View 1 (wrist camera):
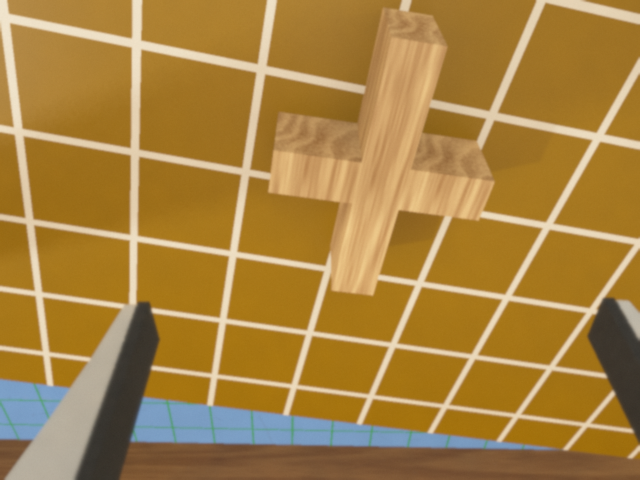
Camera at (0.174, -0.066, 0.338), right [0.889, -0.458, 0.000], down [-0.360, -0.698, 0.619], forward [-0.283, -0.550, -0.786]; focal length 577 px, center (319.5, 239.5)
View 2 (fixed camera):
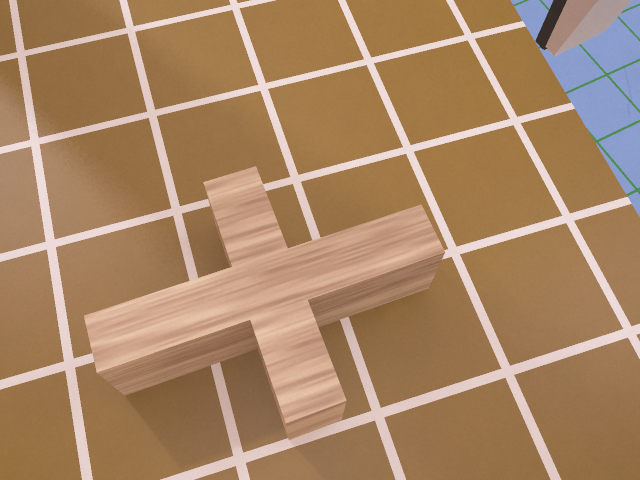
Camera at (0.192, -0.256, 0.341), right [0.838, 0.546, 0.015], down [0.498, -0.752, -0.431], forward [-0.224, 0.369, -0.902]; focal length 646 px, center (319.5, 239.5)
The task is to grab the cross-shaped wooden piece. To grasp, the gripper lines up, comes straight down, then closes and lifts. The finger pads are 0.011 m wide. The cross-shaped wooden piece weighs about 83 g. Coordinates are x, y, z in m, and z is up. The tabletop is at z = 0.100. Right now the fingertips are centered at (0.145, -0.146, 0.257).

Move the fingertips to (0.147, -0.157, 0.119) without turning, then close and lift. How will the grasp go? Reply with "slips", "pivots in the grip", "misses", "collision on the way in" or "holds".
holds

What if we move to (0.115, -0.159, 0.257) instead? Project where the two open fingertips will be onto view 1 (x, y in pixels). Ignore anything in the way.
(86, 399) and (471, 397)

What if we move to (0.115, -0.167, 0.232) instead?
(137, 337) and (463, 335)

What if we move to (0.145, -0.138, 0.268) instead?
(117, 339) and (608, 336)
